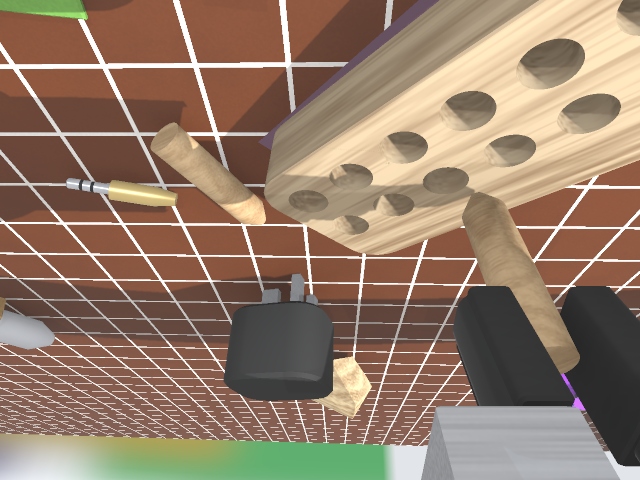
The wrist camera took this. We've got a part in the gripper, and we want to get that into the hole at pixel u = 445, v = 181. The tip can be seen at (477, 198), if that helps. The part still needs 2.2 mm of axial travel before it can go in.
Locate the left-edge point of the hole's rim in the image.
(422, 183)
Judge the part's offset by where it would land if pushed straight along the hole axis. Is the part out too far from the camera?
Yes
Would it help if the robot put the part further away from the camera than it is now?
No
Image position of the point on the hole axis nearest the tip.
(446, 188)
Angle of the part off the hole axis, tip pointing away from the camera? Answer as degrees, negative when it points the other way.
15
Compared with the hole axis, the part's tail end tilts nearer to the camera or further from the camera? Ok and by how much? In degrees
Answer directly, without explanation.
15° nearer
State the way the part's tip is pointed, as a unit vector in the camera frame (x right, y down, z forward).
[0.00, -0.67, 0.74]
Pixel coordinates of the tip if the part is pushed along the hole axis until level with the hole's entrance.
(476, 191)
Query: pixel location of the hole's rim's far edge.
(447, 193)
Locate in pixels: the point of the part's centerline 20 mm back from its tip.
(501, 254)
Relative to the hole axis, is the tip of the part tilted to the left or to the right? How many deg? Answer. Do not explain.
10° left
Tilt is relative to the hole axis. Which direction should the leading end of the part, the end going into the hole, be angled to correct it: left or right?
right
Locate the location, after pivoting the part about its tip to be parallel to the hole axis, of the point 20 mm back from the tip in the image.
(485, 270)
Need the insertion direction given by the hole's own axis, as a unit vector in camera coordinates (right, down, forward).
[0.09, -0.86, 0.51]
